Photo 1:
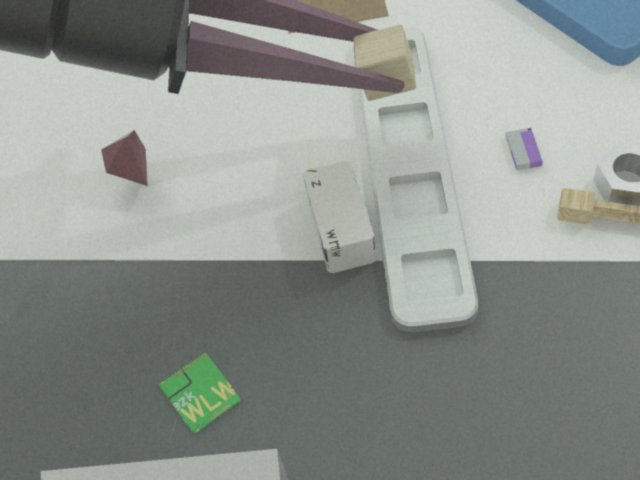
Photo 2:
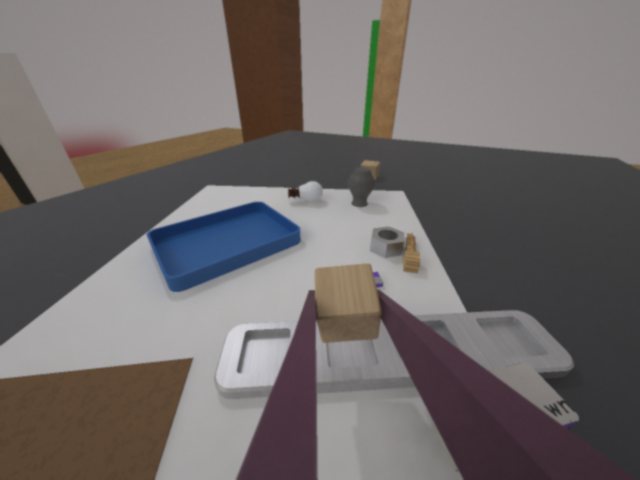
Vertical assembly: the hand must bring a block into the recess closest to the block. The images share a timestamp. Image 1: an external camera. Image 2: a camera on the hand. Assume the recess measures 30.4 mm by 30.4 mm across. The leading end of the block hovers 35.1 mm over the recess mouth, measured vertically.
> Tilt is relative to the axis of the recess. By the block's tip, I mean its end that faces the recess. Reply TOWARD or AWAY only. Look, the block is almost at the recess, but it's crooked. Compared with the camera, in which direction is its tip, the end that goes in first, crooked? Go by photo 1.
TOWARD
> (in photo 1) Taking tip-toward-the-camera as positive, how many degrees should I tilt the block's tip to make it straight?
-6 degrees
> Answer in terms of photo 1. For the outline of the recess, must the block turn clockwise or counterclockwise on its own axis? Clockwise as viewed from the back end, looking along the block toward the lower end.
Counterclockwise
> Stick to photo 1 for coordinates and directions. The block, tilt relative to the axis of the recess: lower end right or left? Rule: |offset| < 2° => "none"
Right
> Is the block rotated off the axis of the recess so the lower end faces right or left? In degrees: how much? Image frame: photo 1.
13° right
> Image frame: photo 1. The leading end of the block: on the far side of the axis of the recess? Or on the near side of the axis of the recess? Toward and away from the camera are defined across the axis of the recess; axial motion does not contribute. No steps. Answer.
Far side
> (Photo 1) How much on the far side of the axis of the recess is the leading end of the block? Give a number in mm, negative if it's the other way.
4.1
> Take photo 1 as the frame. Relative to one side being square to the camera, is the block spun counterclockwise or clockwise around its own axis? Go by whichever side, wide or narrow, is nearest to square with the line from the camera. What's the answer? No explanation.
Clockwise
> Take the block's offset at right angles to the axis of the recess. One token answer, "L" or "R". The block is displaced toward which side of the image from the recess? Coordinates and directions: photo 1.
L
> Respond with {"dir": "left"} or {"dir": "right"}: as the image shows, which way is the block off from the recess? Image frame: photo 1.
{"dir": "left"}
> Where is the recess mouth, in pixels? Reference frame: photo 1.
(405, 123)
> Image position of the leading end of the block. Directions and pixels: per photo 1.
(390, 79)
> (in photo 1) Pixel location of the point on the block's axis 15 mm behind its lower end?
(383, 60)
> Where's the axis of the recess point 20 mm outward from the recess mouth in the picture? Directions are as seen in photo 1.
(404, 101)
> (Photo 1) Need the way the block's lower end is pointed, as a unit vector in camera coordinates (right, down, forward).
[0.32, 0.60, 0.74]
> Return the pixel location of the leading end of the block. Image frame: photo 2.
(347, 315)
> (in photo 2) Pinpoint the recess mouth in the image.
(349, 344)
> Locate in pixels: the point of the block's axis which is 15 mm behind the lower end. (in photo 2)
(346, 300)
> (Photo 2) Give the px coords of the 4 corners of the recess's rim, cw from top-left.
(324, 326), (368, 323), (379, 365), (328, 368)
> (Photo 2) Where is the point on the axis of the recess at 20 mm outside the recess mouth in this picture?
(351, 323)
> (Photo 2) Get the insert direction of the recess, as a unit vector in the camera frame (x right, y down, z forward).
[0.00, 0.85, 0.53]
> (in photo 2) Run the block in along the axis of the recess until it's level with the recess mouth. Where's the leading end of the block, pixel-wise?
(343, 355)
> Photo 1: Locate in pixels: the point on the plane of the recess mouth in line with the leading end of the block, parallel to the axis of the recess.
(392, 119)
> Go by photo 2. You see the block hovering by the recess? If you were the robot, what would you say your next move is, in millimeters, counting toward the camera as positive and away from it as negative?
-8.2 mm
